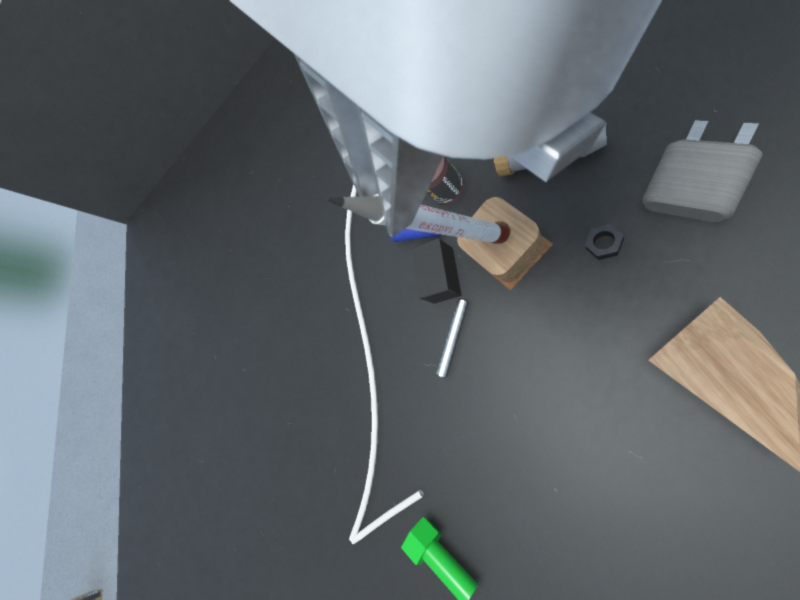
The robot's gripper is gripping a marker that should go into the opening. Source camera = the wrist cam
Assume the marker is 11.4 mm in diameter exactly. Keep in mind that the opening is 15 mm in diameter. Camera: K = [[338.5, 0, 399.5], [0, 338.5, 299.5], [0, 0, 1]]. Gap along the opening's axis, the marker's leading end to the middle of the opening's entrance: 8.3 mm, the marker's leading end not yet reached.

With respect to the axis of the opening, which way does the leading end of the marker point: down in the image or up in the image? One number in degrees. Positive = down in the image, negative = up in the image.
-6
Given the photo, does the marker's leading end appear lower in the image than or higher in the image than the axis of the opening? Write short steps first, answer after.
Leading end at (501, 234), opening at (498, 232)
Gap along the axis ≈ 8.3 mm
Pushed straight in, it lands at (503, 237)
Its miss has a component of 6.0 px down in the image
Scale that way ≈ 1.49 px/mm
Offset = 6.0 / 1.49 = 4.0 mm
=> Lower
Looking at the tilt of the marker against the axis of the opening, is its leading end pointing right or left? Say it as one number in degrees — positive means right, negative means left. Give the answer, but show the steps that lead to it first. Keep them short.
Leading end at (501, 234)
50 mm back along its center line: (458, 225)
If it were straight, that would be at (482, 210)
The difference has a component of 24.8 px left
At about 1.93 px/mm, that's 24.8 / 1.93 = 12.8 mm
Its back end leans asin(12.8 / 50) = 15° that way, so its leading end points right
=> 15
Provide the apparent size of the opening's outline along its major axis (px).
24 px
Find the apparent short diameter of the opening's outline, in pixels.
21 px
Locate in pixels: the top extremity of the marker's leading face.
(500, 227)
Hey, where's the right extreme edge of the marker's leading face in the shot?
(508, 233)
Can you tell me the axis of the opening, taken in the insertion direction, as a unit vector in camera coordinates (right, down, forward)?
[0.46, 0.07, 0.88]
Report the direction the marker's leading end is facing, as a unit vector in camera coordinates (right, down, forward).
[0.67, -0.05, 0.74]
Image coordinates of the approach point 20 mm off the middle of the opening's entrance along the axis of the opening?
(491, 224)
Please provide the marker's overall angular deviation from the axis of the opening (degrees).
16°
